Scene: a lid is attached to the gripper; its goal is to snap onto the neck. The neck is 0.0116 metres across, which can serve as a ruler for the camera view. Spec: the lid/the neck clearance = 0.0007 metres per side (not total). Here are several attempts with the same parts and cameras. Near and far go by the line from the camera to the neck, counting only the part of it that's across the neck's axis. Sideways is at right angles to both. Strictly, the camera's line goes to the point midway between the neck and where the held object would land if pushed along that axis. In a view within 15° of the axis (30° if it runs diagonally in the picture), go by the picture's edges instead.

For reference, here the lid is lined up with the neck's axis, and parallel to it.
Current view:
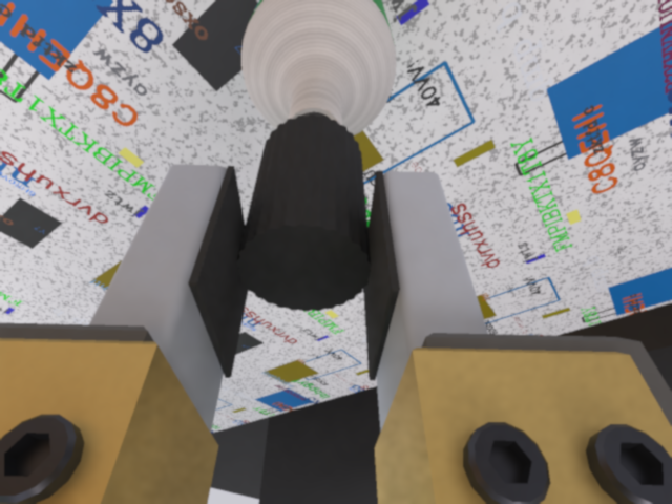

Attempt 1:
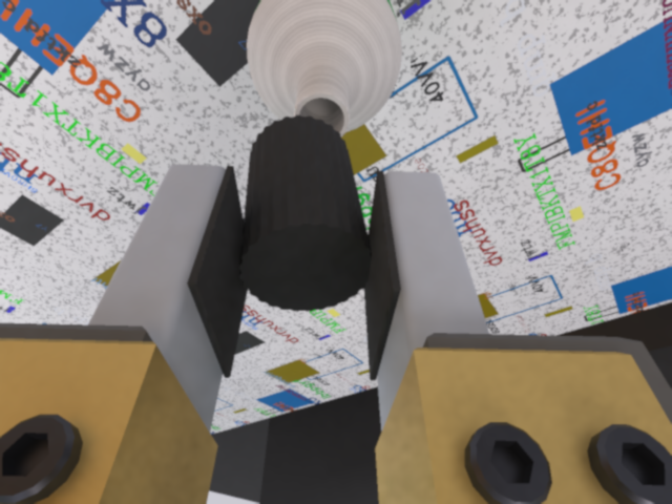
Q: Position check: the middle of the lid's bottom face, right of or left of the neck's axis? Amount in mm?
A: 3.6 mm left

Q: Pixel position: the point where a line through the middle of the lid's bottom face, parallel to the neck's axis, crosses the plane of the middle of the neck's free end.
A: [303, 130]

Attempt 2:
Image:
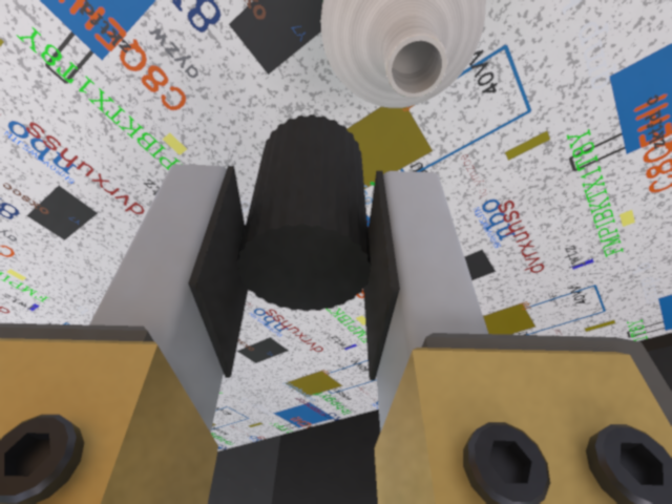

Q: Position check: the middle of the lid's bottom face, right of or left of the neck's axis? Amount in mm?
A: 20.7 mm left

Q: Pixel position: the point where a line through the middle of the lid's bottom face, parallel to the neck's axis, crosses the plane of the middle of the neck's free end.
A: [317, 129]

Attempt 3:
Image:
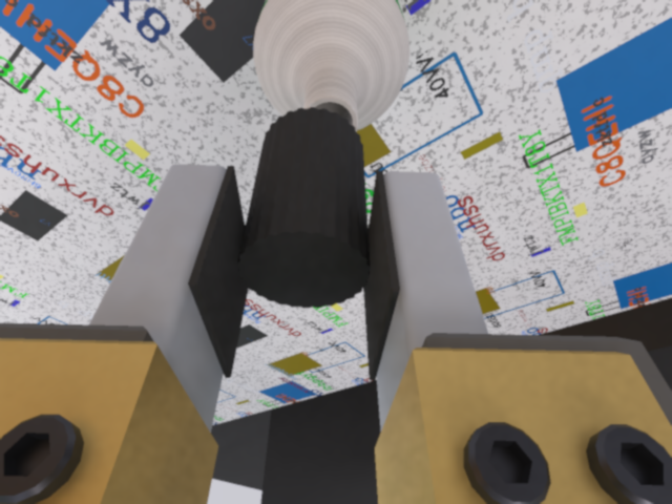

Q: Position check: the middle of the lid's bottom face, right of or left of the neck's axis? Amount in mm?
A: 3.0 mm left

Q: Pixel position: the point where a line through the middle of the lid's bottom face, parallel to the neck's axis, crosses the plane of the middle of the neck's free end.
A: [315, 122]

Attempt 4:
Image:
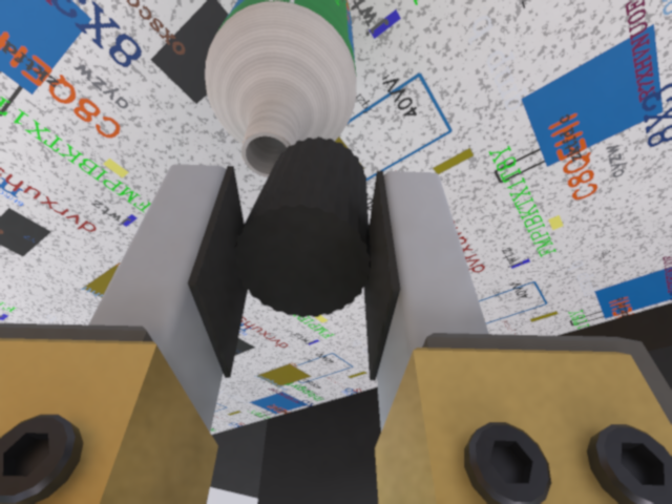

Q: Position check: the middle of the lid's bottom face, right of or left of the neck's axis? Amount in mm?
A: 11.1 mm right

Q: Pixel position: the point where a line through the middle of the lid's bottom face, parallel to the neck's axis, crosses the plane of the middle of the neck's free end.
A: [320, 155]

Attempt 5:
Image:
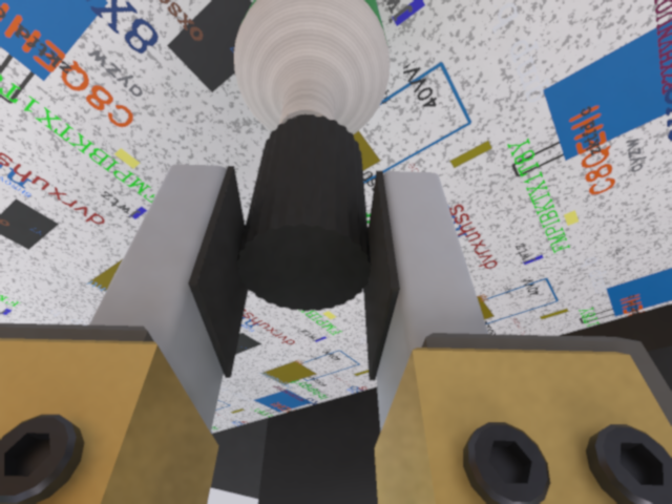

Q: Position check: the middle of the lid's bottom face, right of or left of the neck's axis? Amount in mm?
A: 1.7 mm right

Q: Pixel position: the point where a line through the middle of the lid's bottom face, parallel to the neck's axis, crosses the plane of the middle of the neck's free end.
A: [314, 135]

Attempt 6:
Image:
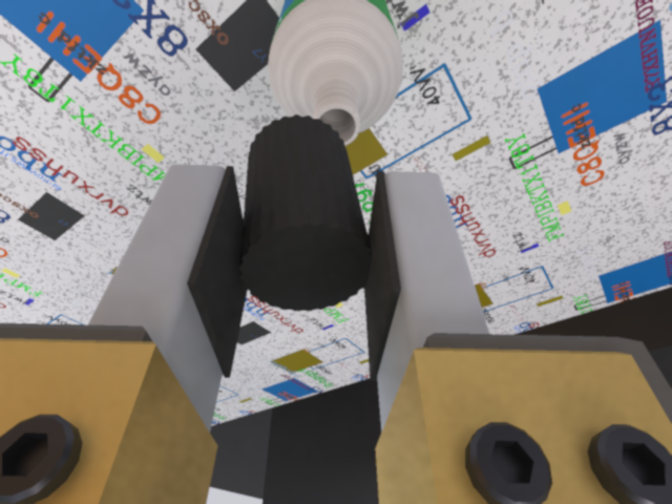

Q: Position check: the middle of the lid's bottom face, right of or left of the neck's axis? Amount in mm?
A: 7.9 mm left

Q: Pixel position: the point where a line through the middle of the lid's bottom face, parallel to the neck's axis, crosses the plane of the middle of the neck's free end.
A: [304, 101]

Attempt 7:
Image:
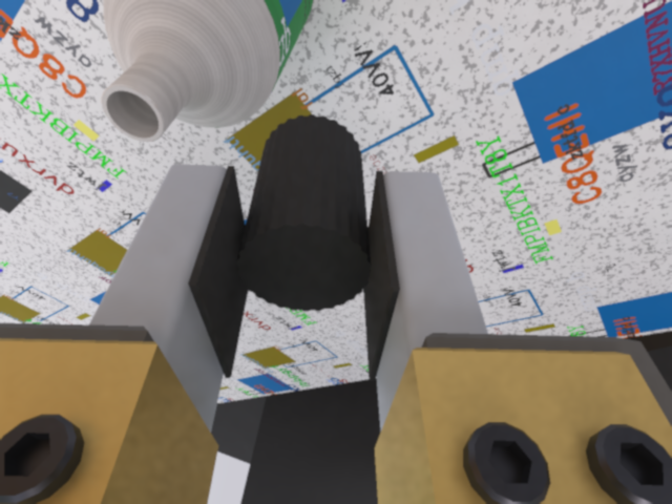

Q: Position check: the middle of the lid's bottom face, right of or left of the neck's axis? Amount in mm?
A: 31.4 mm right

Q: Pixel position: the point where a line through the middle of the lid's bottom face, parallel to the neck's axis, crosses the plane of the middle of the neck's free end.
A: [313, 157]
